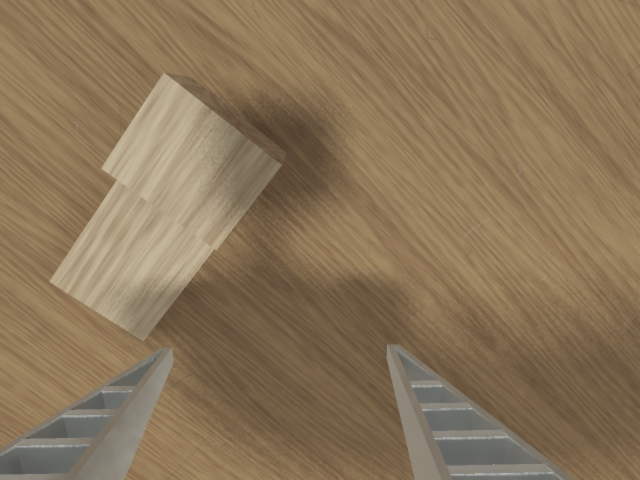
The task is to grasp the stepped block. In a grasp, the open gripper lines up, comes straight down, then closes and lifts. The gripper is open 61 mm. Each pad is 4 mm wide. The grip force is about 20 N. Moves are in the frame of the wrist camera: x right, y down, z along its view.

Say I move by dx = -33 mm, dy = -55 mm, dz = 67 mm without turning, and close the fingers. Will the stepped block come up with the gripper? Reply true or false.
false

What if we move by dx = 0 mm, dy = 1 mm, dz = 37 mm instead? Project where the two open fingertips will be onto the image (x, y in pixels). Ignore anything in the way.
(206, 332) and (371, 329)

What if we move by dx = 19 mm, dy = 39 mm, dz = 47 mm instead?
(260, 424) and (416, 421)
